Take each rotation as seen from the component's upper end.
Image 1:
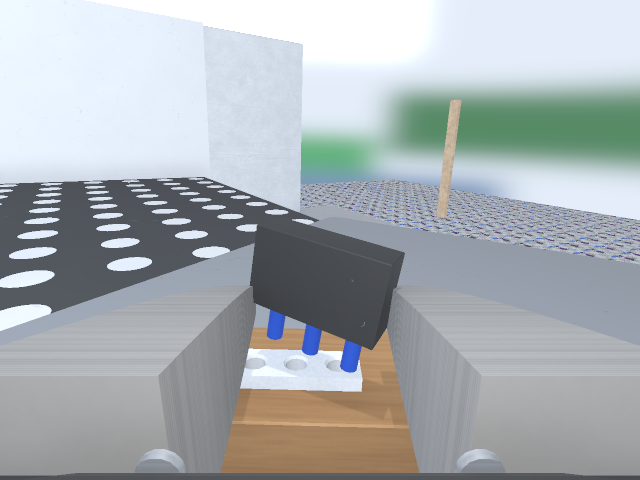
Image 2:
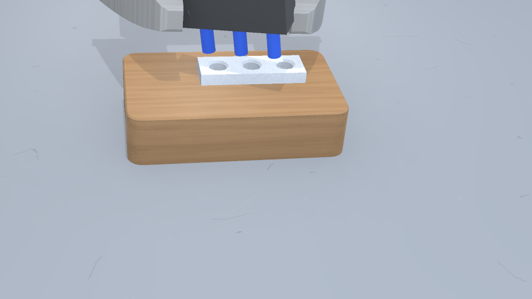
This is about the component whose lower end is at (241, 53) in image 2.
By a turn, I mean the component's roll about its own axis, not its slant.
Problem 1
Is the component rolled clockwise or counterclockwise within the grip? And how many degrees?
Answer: 26° clockwise
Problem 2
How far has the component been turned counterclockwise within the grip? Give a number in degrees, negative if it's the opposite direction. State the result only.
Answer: -26
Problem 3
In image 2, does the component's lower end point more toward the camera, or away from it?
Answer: Away
